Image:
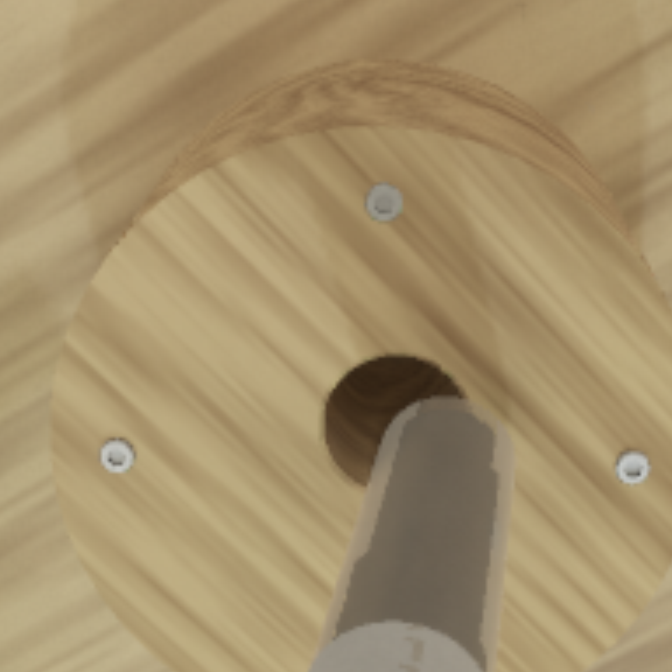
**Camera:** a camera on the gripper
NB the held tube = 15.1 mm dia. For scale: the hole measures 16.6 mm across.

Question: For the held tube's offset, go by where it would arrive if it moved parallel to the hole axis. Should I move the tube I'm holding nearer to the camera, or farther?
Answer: I should move it nearer.
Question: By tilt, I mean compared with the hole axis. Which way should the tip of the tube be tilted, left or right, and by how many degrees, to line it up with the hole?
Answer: Left, 5 degrees
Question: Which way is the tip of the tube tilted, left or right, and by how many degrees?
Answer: Right, 5 degrees
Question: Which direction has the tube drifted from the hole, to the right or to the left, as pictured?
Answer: It has drifted to the right.
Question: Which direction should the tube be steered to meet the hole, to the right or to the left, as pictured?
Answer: It should be steered to the left.
